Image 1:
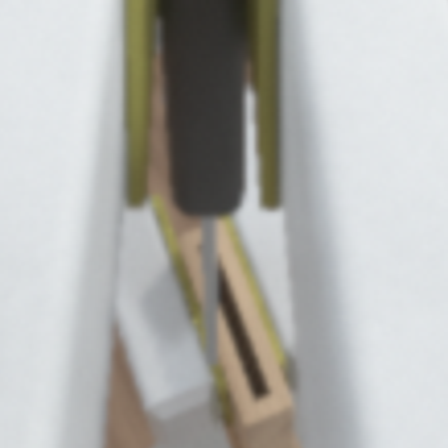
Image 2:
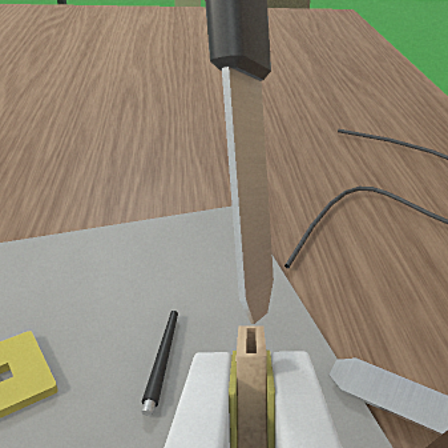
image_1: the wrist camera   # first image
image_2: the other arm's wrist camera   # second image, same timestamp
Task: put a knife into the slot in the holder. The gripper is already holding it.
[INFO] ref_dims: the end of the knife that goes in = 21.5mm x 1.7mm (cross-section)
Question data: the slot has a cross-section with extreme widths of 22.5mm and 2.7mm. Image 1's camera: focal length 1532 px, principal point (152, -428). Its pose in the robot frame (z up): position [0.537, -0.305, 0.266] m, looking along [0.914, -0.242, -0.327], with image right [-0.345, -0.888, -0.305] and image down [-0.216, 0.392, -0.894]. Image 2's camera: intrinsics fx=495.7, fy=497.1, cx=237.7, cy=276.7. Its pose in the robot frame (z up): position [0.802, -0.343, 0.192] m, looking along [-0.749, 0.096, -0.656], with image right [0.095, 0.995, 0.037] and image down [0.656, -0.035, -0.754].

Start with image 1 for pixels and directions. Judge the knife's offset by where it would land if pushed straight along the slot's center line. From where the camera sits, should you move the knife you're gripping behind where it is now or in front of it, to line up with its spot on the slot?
In front
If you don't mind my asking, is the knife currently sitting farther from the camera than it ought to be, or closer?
farther
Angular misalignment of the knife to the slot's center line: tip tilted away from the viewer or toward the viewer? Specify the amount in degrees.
1.7° toward
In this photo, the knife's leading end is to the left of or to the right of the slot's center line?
Left
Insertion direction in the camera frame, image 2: [0.02, 0.98, 0.17]
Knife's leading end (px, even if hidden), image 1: (212, 299)
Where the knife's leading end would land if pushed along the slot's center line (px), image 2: (259, 341)
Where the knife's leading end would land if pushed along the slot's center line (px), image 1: (214, 312)
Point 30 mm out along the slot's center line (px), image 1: (223, 250)
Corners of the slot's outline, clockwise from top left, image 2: (246, 328), (255, 328), (256, 353), (245, 353)
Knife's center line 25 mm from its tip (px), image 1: (210, 234)
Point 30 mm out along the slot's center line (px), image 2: (249, 227)
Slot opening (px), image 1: (233, 318)
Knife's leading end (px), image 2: (259, 318)
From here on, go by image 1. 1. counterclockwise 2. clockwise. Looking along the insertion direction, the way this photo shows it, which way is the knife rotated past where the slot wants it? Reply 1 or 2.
2
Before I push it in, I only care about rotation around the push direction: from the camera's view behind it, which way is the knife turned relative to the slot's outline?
Clockwise
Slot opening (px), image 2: (251, 339)
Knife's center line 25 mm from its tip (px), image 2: (253, 223)
